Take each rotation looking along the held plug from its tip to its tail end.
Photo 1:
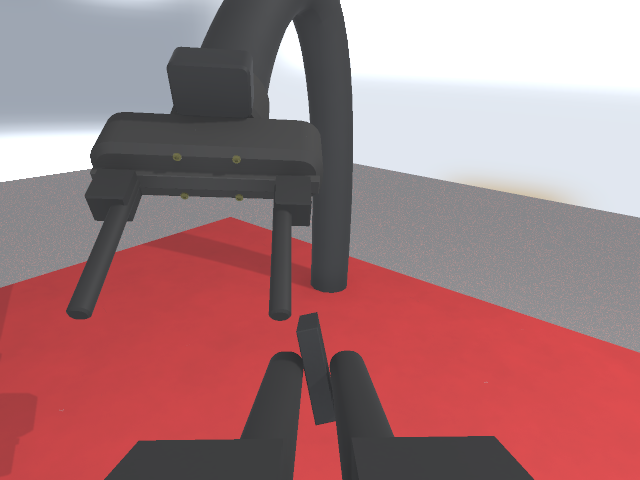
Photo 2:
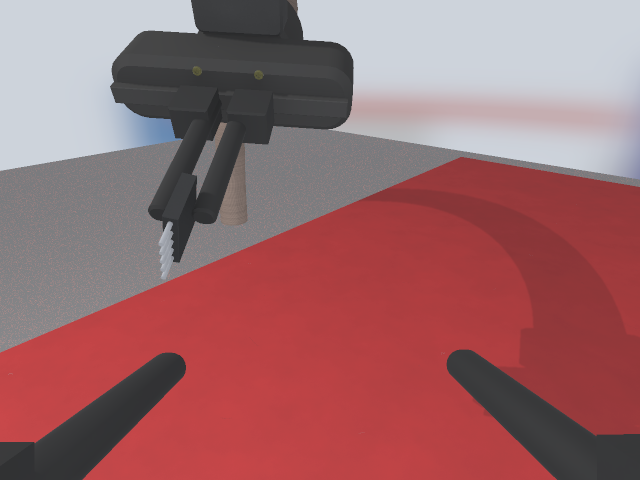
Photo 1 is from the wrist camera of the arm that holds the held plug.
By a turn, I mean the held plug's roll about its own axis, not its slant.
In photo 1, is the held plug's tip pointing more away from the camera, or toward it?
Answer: Away
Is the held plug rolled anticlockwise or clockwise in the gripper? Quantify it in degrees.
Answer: Clockwise, 11.2 degrees
